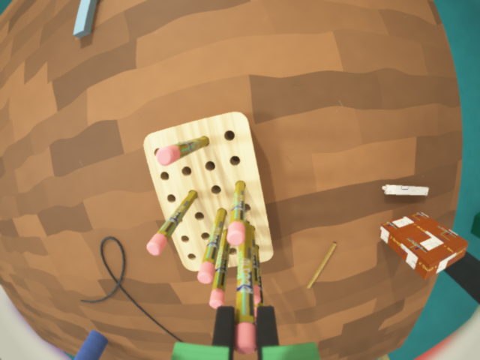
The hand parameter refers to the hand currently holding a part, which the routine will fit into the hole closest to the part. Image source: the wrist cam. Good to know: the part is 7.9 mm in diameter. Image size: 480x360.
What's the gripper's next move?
It's lined up and straight, so push it straight in.

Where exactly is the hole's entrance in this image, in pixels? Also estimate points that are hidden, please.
[245, 208]

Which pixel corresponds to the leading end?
[245, 217]

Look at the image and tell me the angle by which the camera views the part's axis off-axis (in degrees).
25 deg

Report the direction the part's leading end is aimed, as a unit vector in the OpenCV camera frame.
[0.00, -0.25, 0.97]

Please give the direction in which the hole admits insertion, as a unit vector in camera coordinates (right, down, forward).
[0.00, -0.25, 0.97]

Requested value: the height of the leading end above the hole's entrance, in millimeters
19 mm

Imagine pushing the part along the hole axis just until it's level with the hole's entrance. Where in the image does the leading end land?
[245, 208]
